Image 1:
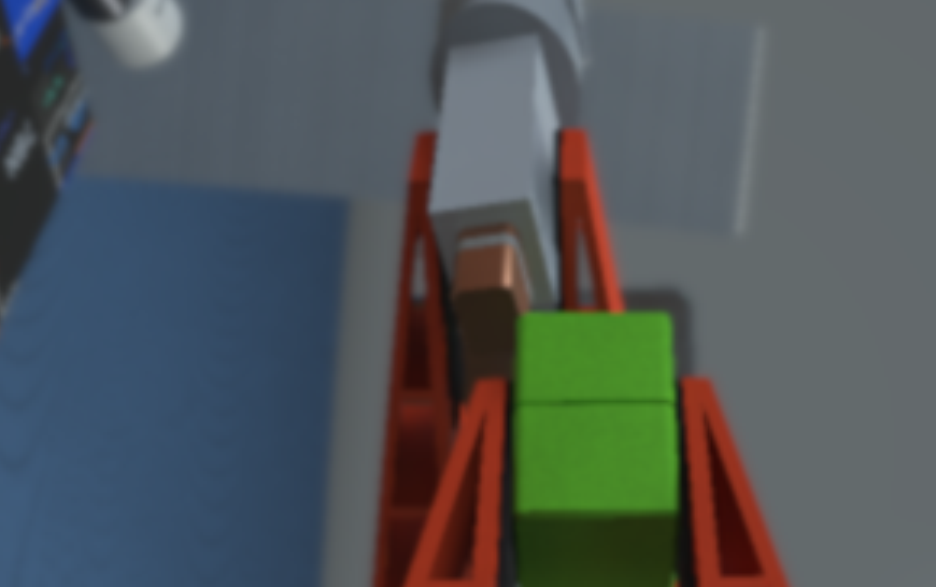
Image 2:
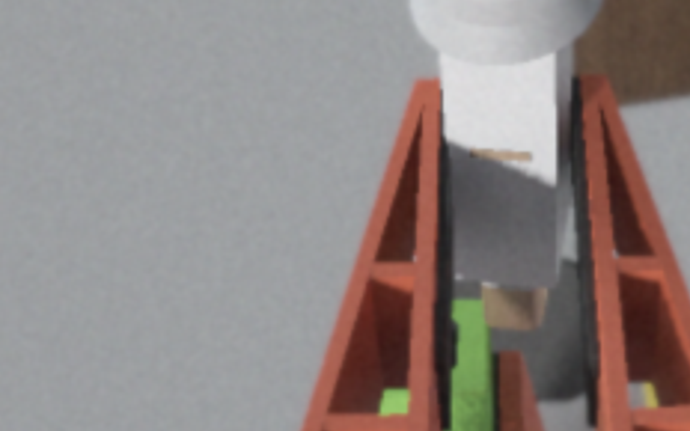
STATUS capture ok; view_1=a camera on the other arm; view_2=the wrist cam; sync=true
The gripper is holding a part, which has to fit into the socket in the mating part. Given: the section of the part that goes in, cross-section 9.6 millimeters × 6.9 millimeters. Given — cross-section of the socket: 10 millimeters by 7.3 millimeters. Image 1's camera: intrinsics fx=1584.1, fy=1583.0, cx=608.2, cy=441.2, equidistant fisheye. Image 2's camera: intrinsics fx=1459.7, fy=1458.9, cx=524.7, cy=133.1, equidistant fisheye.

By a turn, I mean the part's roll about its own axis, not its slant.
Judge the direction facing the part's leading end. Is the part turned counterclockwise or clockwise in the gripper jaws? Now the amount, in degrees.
Counterclockwise, 9.3°
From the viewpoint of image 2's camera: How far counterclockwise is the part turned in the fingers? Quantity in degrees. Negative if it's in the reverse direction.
-9.3
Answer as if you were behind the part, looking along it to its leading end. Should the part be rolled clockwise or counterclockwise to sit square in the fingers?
Counterclockwise
